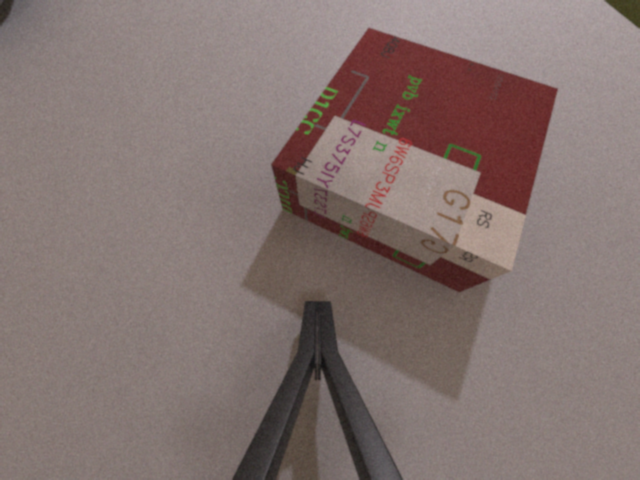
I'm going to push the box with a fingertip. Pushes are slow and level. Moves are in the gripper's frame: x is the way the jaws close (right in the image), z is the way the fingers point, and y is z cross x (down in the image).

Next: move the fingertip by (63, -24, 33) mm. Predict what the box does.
It slides, and turns counterclockwise by about 15° (seen from above).

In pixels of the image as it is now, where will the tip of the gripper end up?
(426, 237)

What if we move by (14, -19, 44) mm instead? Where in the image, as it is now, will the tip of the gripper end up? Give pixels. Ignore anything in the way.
(341, 234)

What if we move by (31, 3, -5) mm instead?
(378, 319)
